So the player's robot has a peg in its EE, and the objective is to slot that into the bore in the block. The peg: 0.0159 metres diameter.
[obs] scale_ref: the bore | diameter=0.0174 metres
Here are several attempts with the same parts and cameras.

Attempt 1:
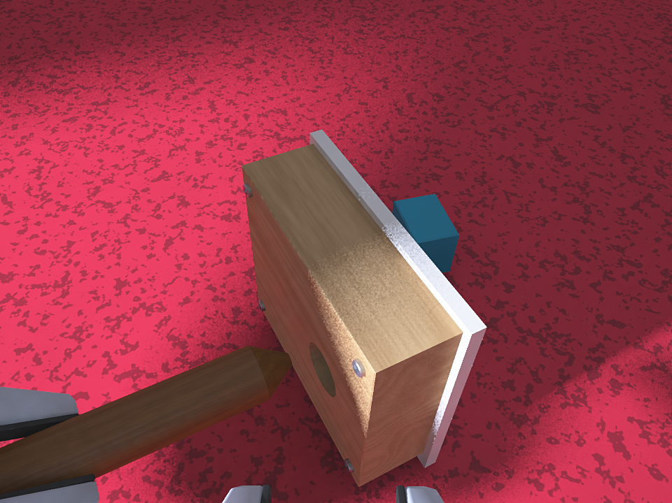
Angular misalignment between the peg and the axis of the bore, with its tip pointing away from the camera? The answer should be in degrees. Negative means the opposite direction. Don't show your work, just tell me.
0
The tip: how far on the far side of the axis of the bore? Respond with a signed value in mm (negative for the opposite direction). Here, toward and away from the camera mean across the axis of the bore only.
-8.2

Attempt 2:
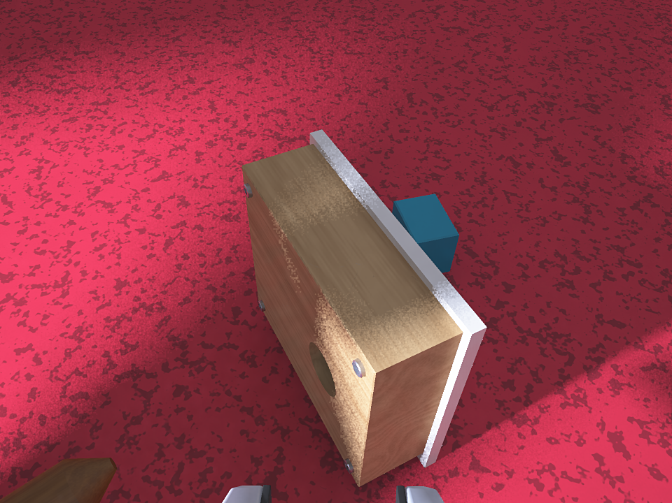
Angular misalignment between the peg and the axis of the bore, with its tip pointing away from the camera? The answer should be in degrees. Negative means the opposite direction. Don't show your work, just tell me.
-5
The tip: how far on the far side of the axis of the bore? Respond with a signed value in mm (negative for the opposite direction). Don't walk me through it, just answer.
2.0

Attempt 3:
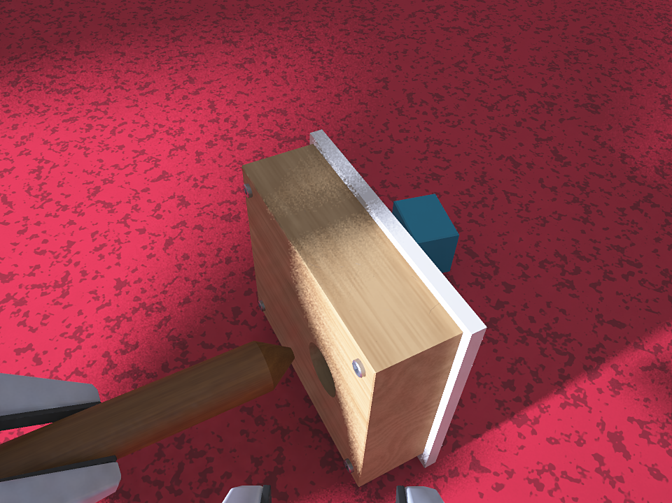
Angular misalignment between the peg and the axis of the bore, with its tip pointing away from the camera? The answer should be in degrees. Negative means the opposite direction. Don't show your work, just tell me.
0
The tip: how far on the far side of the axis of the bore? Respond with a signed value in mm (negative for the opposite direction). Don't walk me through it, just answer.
6.1

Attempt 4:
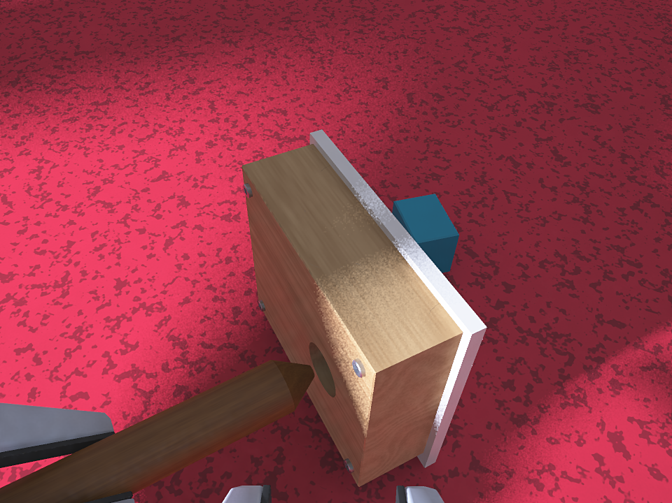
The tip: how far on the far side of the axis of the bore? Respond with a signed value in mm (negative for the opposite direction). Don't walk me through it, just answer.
-2.5

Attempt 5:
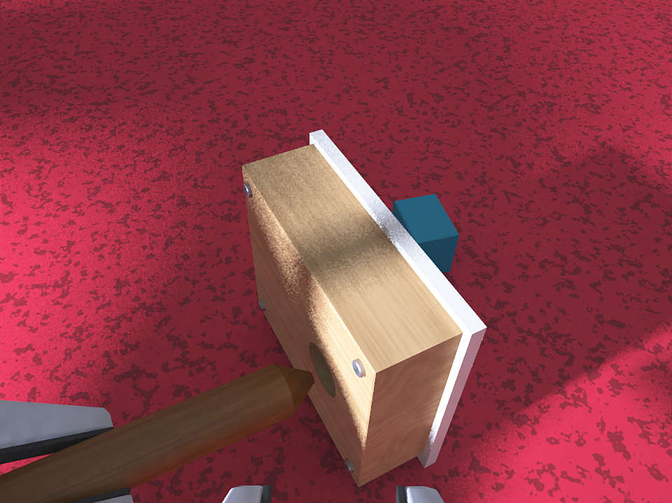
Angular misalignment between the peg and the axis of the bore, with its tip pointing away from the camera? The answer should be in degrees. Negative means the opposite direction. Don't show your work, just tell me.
5
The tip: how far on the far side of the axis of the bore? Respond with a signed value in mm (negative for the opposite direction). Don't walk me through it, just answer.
1.6

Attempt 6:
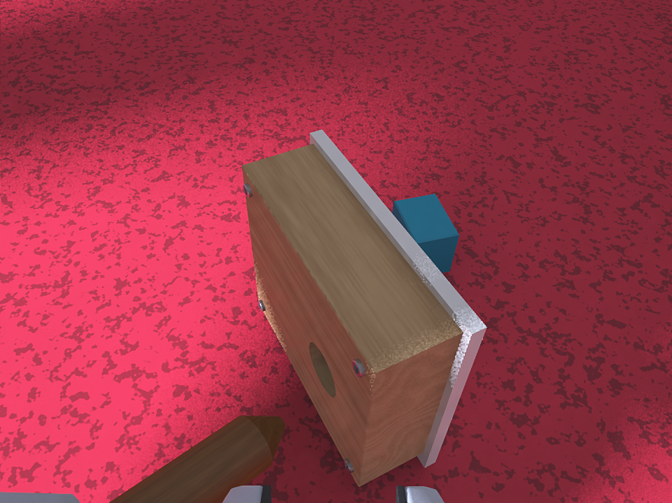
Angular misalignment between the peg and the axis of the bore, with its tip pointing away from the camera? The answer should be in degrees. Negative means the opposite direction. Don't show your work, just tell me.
15
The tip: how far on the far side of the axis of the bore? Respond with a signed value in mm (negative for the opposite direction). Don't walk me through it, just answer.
-0.8
